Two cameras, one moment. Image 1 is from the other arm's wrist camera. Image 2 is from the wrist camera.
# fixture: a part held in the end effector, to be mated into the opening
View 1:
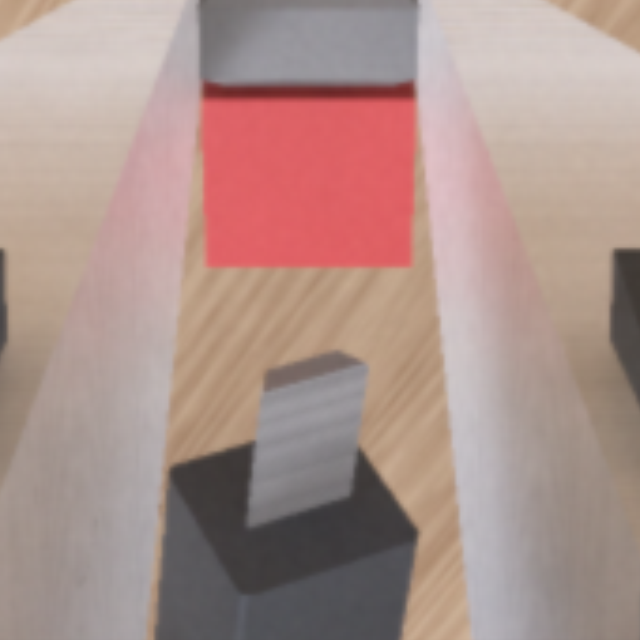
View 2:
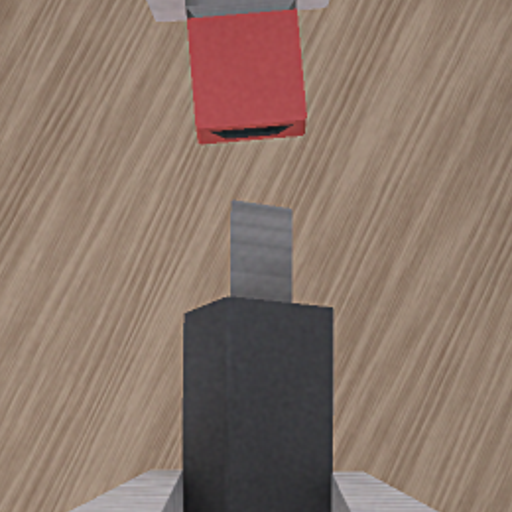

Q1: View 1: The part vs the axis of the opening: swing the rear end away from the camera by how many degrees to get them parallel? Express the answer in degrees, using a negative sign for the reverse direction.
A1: -1.3

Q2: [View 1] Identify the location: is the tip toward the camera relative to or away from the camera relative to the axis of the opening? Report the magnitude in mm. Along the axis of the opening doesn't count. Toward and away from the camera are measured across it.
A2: 1.6 mm toward

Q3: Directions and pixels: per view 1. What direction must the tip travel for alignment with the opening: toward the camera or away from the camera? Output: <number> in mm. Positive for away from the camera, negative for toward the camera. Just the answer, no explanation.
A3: 1.6

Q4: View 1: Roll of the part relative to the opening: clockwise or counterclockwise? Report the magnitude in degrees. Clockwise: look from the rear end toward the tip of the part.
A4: 27.3 degrees clockwise

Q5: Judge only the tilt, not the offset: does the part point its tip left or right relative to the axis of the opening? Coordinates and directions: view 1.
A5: right

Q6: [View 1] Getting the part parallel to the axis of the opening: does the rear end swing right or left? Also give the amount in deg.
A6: 5.3 degrees right
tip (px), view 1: x=309, y=368
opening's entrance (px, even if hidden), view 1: x=308, y=242
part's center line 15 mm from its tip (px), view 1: x=291, y=510
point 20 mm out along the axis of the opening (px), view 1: x=308, y=445
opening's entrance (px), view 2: x=251, y=132
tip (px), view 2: x=258, y=206
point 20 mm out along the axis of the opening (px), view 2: x=264, y=277
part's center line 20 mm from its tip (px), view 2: x=257, y=355
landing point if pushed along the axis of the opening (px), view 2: x=251, y=128
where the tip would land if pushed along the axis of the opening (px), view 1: x=309, y=256
